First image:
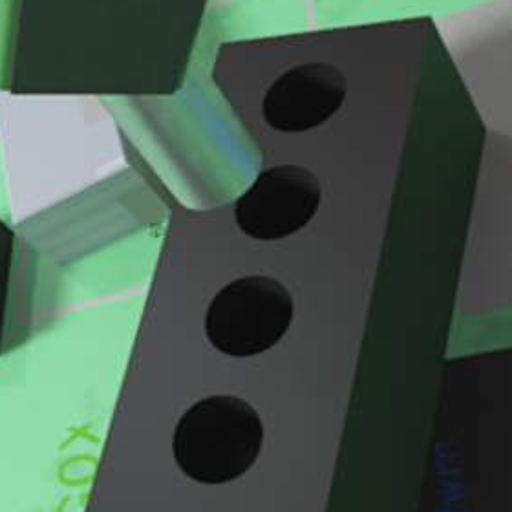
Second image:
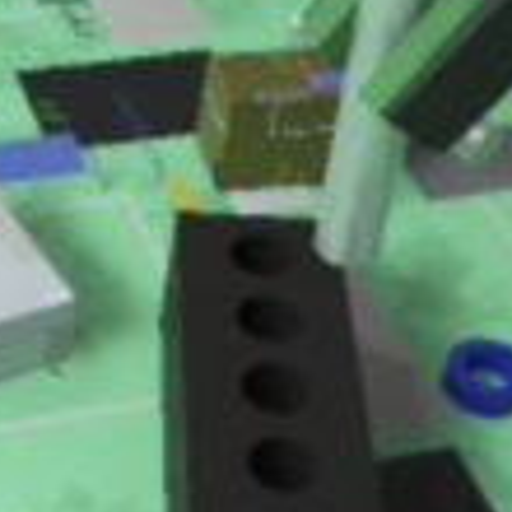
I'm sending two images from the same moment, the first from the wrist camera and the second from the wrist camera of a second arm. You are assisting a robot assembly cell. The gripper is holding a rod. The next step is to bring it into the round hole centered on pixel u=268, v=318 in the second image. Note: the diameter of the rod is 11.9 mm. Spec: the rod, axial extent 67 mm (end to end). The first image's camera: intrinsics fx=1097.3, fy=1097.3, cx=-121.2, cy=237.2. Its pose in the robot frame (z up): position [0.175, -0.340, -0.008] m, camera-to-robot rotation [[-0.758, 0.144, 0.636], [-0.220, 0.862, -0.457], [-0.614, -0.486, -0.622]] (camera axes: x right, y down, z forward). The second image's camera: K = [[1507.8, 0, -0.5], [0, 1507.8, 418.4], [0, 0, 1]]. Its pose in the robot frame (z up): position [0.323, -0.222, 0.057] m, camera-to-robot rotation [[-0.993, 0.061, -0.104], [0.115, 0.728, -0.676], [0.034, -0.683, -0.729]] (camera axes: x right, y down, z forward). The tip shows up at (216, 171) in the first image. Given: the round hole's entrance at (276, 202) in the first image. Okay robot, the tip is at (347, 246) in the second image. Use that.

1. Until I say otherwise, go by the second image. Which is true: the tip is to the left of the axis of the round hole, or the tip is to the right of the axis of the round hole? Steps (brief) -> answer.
Tip at (347, 246), round hole at (268, 318)
Gap along the axis ≈ 31.9 mm
Pushed straight in, it lands at (314, 371)
Its miss has a component of 57.5 px to the right
Scale that way ≈ 5.1 px/mm
Offset = 57.5 / 5.1 = 11.3 mm
Answer: right
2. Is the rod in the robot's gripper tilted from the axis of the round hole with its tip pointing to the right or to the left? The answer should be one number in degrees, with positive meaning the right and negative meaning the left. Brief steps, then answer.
Tip at (347, 246)
30 mm back along its center line: (378, 100)
If it were straight, that would be at (384, 107)
The difference has a component of 7.7 px to the left
At about 6.13 px/mm, that's 7.7 / 6.13 = 1.3 mm
Its top leans asin(1.3 / 30) = 2° that way, so its tip points to the right
Answer: +2
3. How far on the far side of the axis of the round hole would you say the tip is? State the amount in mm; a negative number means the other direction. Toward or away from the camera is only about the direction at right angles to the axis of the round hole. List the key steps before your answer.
The second image: tip at (347, 246), round hole at (268, 318)
The first image: tip at (216, 171), round hole at (276, 202)
Let g be the gap along the axis, d the offset away from the second image's camera, and s the offset to the right in the second image
s ≈ 11.3 mm
In the second image it looks 15.6 mm out along the axis: 0.75 g + 0.67 d - 0.02 s = 15.6
In the first image it looks -3.6 mm across the axis (right is positive): 0.83 d + 0.56 s = -3.6
Solving: g = 31.8 mm, d = -12.0 mm
Answer: -12.0
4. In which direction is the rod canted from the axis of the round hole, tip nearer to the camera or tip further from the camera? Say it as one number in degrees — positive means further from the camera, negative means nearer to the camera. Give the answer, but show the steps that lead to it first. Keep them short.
Tip at (347, 246)
30 mm back along its center line: (378, 100)
If it were straight, that would be at (384, 107)
The difference has a component of 5.9 px further from the camera
At about 3.41 px/mm, that's 5.9 / 3.41 = 1.7 mm
Its top leans asin(1.7 / 30) = 3° that way, so its tip points nearer to the camera
Answer: -3
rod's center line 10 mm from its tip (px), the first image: (181, 124)
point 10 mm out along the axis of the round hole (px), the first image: (250, 168)
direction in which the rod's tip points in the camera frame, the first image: [0.61, 0.54, 0.58]
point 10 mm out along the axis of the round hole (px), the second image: (276, 281)
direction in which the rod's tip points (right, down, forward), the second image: [-0.01, 0.73, 0.68]
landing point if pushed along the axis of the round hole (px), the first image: (308, 285)
